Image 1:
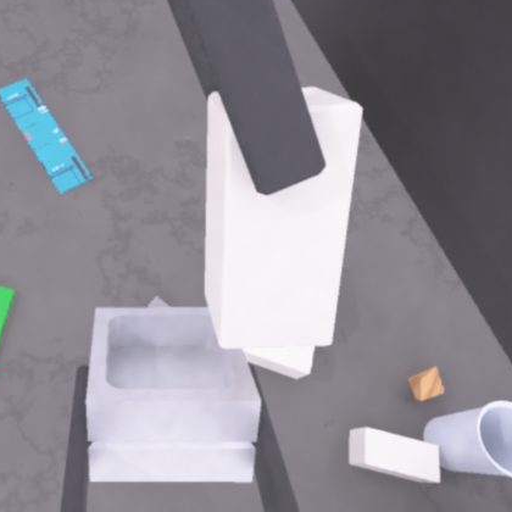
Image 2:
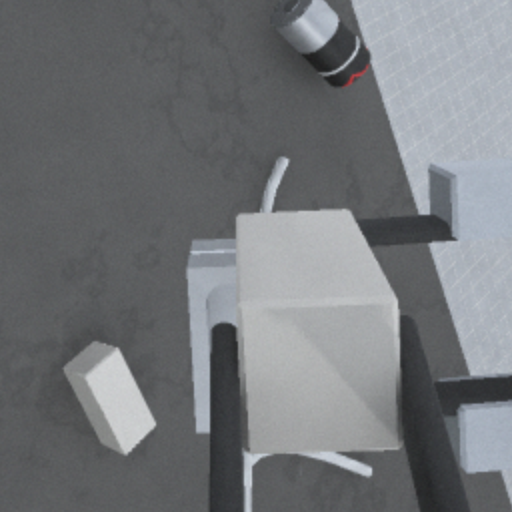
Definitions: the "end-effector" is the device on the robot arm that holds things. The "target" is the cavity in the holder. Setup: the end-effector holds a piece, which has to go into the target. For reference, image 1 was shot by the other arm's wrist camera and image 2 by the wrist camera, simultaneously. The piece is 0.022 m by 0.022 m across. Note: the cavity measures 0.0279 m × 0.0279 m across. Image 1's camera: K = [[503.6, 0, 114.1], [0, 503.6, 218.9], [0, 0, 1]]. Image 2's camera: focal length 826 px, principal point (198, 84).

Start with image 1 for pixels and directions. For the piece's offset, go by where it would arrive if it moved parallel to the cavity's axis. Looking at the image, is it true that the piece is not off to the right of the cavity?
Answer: No
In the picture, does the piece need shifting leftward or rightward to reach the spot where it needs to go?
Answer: It needs shifting leftward.
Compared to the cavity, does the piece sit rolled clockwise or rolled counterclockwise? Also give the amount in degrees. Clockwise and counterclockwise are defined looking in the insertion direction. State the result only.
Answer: 0.0 degrees
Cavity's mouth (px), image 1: (166, 347)
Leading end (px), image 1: (262, 318)
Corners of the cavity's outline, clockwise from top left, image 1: (108, 315), (216, 314), (239, 388), (104, 389)
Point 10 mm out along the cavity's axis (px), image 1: (167, 311)
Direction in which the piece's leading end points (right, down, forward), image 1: [0.05, 0.93, 0.37]
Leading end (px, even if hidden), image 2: (295, 266)
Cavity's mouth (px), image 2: (276, 347)
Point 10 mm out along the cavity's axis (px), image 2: (278, 367)
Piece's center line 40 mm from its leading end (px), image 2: (315, 355)
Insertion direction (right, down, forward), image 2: [0.05, -0.07, 1.00]
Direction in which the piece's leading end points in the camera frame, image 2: [0.04, -0.10, 0.99]
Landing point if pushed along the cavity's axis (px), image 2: (291, 251)
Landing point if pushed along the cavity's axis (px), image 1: (257, 359)
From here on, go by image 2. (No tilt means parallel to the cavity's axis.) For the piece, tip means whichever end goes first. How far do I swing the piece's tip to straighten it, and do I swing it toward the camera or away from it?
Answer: 1.9°, away from the camera
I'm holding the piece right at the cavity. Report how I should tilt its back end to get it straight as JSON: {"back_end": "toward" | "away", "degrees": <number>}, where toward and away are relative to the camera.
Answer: {"back_end": "toward", "degrees": 1.9}
